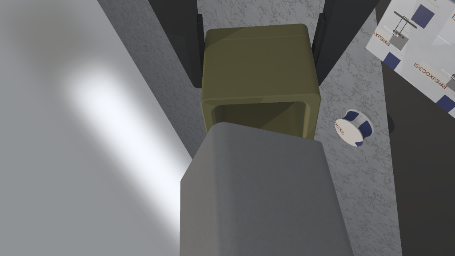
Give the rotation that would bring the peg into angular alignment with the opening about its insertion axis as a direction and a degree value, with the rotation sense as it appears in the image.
anticlockwise 27 deg
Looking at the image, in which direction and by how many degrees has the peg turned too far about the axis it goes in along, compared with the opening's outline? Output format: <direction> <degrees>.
clockwise 27
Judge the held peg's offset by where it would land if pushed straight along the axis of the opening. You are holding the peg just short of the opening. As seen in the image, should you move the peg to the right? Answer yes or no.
Yes
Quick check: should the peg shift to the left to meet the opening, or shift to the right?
It should shift to the right.
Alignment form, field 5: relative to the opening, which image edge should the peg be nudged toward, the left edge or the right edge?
Right edge
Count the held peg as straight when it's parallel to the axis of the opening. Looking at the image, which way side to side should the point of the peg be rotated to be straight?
Right
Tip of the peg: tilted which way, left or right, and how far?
5° to the left
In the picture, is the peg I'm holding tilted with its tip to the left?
Yes
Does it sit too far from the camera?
No.
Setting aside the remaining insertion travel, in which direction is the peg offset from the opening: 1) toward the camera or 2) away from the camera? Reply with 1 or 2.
1
